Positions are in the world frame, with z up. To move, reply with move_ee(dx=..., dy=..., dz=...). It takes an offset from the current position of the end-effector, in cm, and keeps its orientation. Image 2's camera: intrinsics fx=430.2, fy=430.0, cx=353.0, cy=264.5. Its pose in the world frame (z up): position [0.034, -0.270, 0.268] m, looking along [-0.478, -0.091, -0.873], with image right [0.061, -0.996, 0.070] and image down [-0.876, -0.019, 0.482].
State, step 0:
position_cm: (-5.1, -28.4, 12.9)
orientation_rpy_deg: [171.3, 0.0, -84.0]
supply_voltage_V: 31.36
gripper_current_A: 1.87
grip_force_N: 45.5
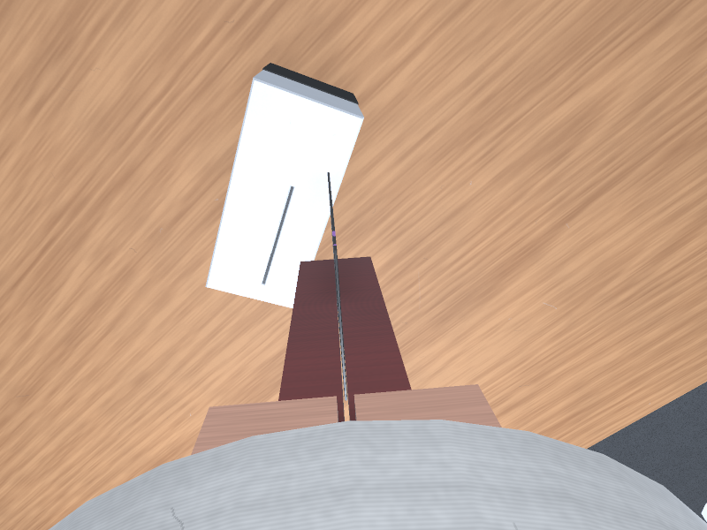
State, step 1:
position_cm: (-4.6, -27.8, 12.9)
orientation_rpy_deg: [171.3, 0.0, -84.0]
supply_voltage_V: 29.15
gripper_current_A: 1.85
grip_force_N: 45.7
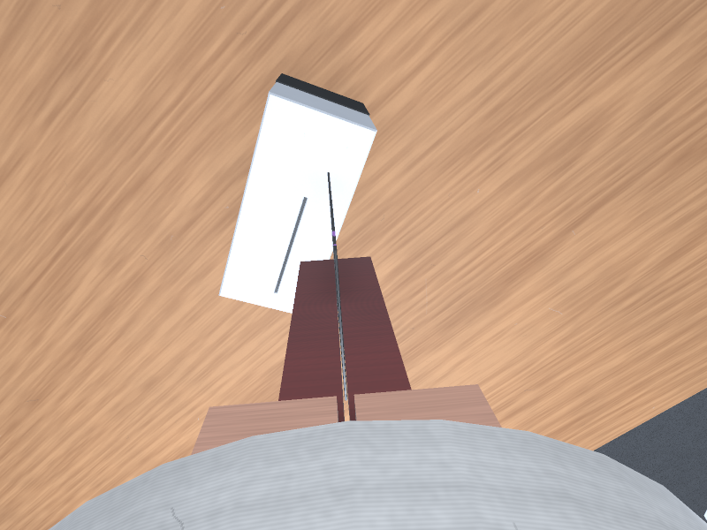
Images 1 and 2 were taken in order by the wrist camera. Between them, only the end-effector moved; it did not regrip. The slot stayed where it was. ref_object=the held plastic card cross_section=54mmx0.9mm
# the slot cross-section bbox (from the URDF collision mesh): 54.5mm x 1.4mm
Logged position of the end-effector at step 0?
(-5.1, -28.4, 12.9)
